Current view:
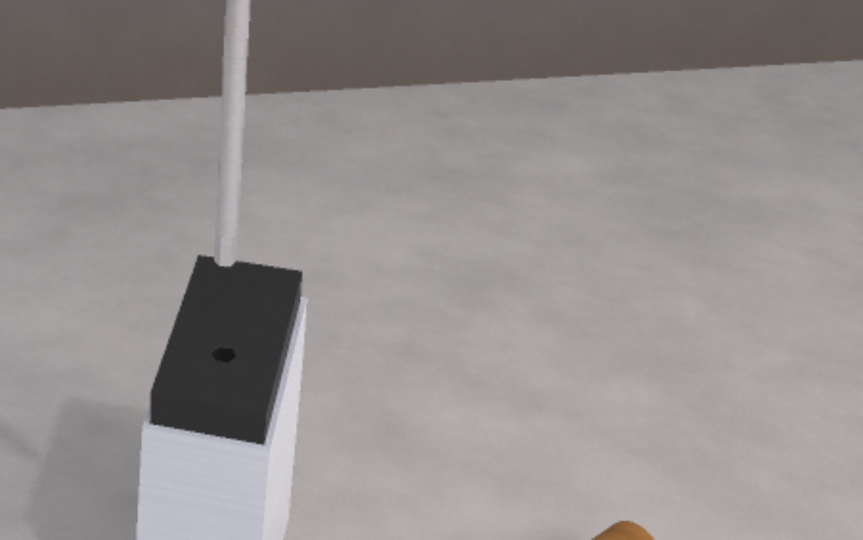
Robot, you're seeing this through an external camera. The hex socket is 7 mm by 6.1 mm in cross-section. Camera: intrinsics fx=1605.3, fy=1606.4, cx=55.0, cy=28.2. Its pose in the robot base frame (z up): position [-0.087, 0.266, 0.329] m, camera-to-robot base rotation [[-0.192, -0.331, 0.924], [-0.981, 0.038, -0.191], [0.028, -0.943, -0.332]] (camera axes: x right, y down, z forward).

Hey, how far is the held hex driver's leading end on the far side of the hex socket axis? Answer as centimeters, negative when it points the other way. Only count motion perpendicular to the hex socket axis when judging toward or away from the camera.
-0.36
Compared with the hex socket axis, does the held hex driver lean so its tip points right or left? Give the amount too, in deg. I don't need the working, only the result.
0.7° left
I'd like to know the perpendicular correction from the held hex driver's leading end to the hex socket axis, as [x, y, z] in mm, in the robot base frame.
[3.2, -1.6, 0.6]
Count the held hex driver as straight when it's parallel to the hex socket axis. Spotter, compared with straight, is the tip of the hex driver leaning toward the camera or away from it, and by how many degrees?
Toward the camera, 2.7°
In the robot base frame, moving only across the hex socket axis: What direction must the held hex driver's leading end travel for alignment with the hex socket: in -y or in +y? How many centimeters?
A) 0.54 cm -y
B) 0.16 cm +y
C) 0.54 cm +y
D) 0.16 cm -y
D
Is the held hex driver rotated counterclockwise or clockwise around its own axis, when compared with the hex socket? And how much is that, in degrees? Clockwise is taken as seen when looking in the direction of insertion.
Unclear from this view: somewhere between 3.0° counterclockwise and 35.0° counterclockwise. A closer look or another angle would help.
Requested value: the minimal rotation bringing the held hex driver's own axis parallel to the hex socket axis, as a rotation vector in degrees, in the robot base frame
[-1, -2, 0]
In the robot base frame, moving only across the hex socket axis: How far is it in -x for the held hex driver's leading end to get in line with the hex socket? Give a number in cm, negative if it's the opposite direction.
-0.32
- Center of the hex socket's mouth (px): (223, 354)
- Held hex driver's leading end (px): (225, 261)
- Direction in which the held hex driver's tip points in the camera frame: [0.01, 0.89, 0.45]
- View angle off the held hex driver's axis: 55.3°
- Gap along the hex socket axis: 3.59 cm
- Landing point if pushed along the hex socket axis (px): (221, 362)
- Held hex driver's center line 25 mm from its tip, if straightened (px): (227, 187)
